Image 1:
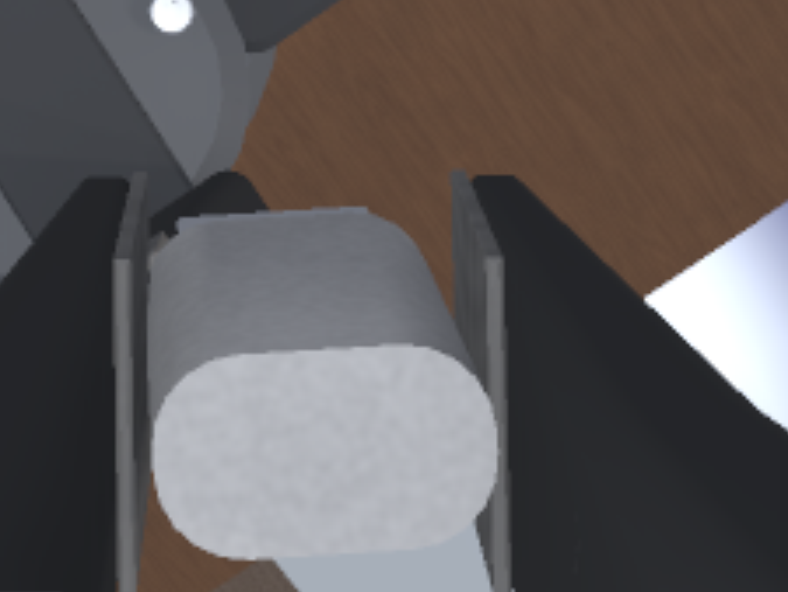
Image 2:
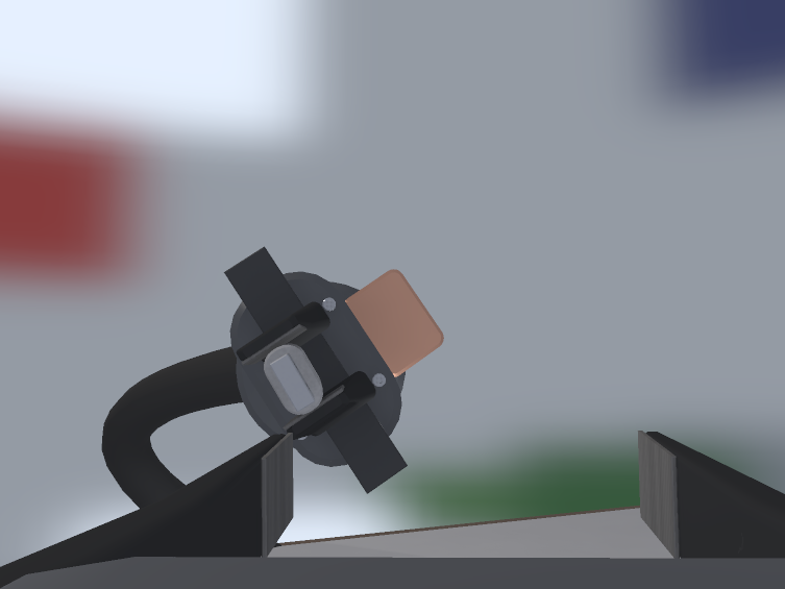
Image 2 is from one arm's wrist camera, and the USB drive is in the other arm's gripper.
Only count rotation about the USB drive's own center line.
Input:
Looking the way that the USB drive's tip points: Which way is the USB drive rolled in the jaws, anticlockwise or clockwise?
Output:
Anticlockwise
